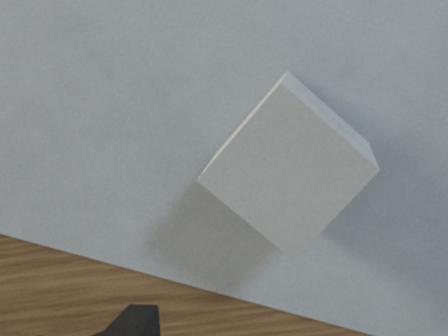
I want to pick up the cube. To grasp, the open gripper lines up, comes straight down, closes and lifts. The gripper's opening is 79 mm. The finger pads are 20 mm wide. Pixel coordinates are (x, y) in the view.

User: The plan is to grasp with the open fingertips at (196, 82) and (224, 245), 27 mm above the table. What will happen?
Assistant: It slips out as the fingers close.
